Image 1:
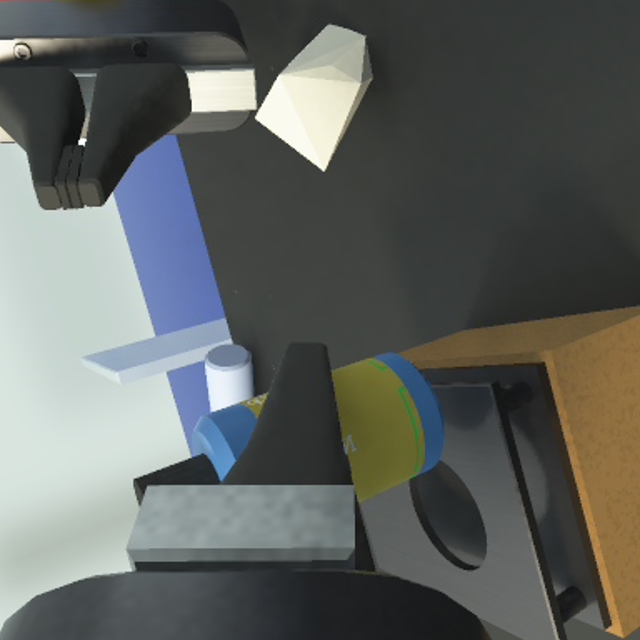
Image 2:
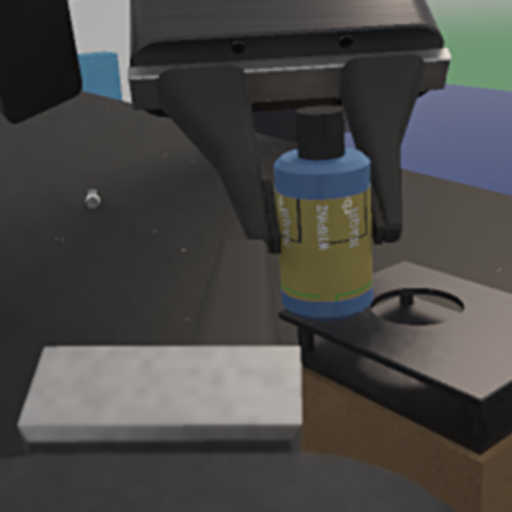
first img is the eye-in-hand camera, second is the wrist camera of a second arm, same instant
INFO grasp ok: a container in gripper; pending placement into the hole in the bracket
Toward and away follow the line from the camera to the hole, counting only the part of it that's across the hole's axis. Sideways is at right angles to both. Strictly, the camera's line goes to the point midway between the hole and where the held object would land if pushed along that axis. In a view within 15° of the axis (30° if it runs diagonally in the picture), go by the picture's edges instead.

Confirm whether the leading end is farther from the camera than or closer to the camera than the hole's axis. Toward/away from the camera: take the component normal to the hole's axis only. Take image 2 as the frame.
closer
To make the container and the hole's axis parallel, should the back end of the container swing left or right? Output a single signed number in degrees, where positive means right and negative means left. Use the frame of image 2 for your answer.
0
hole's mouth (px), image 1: (445, 512)
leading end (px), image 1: (411, 408)
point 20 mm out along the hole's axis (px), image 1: (371, 550)
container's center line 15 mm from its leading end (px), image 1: (349, 433)
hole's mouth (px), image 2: (417, 305)
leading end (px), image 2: (327, 304)
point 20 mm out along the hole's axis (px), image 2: (416, 241)
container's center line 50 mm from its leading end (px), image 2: (320, 127)
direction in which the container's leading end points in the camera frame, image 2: [0.04, 0.96, 0.26]
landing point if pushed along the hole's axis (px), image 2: (328, 326)
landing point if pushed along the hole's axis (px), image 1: (436, 398)
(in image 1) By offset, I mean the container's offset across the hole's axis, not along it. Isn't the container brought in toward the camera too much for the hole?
Yes
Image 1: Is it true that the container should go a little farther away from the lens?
Yes
